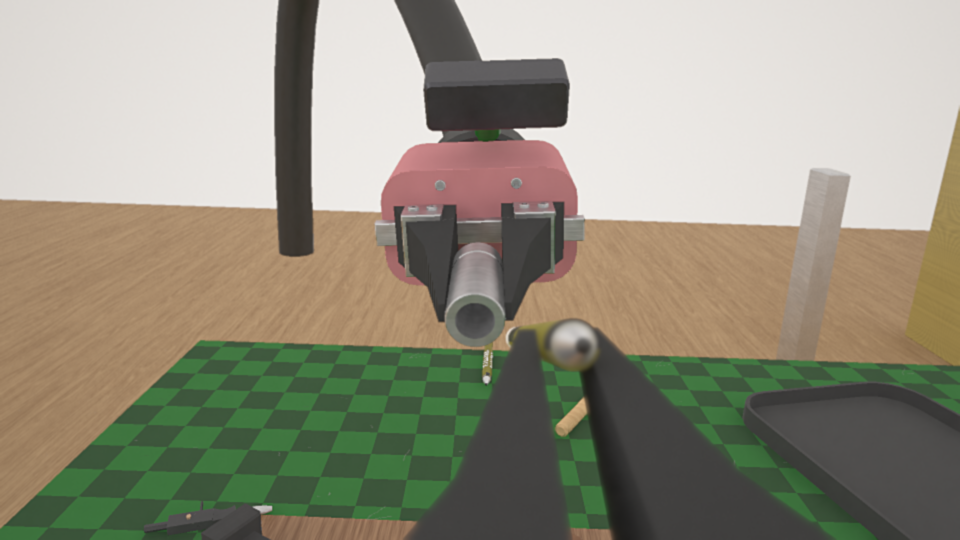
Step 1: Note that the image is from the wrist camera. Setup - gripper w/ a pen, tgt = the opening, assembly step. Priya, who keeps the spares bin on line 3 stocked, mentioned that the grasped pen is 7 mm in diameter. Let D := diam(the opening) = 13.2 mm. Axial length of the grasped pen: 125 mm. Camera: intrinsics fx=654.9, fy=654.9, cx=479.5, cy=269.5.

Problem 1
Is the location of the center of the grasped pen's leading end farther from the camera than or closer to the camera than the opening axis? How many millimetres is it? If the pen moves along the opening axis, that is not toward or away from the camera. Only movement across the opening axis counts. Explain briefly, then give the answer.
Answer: Leading end at [517, 338], opening at [474, 321]
Gap along the axis ≈ 12.9 mm
Pushed straight in, it lands at [515, 319]
Its miss has a component of 0.9 px closer to the camera
Scale that way ≈ 2.75 px/mm
Offset = 0.9 / 2.75 = 0.3 mm
So: closer, 0.3 mm
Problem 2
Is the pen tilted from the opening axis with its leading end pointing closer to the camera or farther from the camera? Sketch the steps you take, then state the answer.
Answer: Leading end at [517, 338]
50 mm back along its center line: [531, 339]
If it were straight, that would be at [524, 437]
The difference has a component of 84.4 px closer to the camera
At about 3.66 px/mm, that's 84.4 / 3.66 = 23.1 mm
Its tail end leans asin(23.1 / 50) = 28° that way, so its leading end points farther from the camera
So: farther
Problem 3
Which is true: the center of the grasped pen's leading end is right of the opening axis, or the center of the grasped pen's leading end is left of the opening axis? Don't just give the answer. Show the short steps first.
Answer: Leading end at [517, 338], opening at [474, 321]
Gap along the axis ≈ 12.9 mm
Pushed straight in, it lands at [515, 319]
Its miss has a component of 40.8 px right
Scale that way ≈ 3.06 px/mm
Offset = 40.8 / 3.06 = 13.3 mm
So: right
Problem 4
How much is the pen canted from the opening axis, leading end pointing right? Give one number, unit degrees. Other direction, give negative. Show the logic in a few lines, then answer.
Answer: Leading end at [517, 338]
50 mm back along its center line: [531, 339]
If it were straight, that would be at [524, 437]
The difference has a component of 7.2 px right
At about 4.27 px/mm, that's 7.2 / 4.27 = 1.7 mm
Its tail end leans asin(1.7 / 50) = 2° that way, so its leading end points left
So: -2
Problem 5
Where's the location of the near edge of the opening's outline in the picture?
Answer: [474, 302]
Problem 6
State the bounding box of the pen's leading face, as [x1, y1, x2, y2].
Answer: [509, 330, 525, 346]
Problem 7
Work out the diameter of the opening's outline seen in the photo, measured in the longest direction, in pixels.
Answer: 40 px
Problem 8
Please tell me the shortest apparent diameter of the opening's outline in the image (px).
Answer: 36 px
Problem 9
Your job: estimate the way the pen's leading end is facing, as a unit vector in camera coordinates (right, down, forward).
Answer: [-0.01, 0.10, 1.00]
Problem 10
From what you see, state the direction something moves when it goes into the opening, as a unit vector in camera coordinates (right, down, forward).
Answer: [0.02, -0.37, 0.93]
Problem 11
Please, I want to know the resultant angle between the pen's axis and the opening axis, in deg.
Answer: 28°
